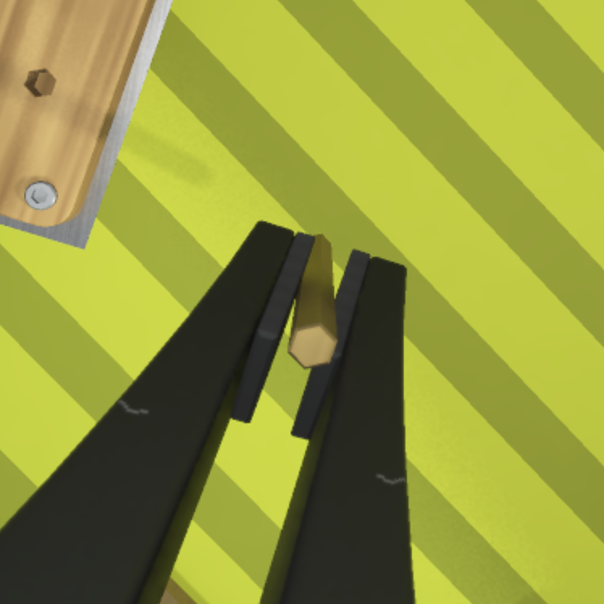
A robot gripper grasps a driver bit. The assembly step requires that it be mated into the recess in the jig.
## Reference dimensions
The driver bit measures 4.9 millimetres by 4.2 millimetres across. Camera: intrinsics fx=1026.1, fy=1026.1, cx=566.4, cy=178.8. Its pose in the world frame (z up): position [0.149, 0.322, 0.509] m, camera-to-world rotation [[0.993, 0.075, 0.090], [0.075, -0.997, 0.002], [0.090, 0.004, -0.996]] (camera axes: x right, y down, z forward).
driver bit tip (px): [317, 246]
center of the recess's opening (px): [39, 82]
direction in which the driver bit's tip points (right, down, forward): [-0.23, -0.05, 0.97]
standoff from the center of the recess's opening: 11 mm
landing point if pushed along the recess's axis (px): [319, 240]
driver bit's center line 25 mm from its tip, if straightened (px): [310, 263]
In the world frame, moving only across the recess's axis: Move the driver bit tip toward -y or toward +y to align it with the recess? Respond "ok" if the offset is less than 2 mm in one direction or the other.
+y
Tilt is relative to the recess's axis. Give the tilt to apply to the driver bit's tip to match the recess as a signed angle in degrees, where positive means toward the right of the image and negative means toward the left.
+1.9°
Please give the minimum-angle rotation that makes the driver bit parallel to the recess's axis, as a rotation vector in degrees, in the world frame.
[-1, -2, 0]
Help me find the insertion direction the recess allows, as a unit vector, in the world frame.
[-0.11, 0.03, -0.99]
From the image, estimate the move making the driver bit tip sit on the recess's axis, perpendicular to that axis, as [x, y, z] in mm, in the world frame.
[-50.0, 25.0, 6.3]
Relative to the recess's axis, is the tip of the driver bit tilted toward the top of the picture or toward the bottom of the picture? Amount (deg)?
0.8 degrees up
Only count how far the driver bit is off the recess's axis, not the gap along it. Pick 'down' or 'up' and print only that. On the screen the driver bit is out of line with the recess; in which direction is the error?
down
